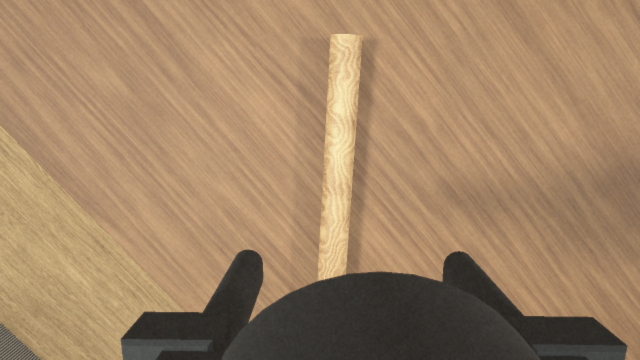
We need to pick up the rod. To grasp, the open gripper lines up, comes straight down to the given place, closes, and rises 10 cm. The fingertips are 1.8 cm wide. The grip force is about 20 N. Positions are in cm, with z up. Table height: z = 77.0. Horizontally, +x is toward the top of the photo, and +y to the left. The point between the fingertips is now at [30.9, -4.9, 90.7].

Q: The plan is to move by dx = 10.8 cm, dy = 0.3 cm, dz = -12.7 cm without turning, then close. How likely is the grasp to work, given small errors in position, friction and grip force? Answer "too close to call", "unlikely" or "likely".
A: likely
